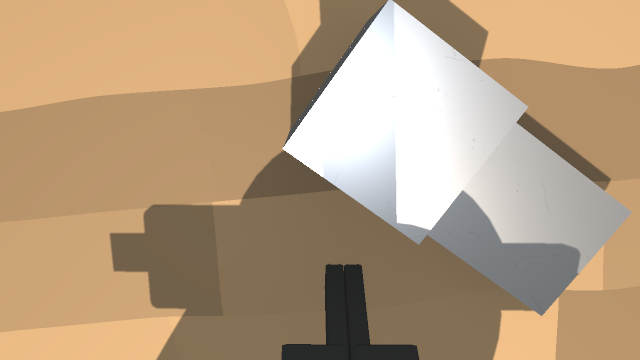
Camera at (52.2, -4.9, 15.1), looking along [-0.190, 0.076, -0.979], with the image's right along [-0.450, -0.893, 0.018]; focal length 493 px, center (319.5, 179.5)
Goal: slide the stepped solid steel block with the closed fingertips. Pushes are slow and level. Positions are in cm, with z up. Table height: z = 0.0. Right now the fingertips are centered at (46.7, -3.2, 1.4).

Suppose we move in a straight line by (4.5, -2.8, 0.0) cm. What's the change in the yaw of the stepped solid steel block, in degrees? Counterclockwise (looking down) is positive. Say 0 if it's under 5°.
-31

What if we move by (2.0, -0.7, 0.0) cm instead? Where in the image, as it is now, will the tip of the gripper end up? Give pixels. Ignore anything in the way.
(334, 204)

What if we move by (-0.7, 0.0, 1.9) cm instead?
(359, 326)

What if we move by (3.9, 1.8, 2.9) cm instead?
(203, 215)
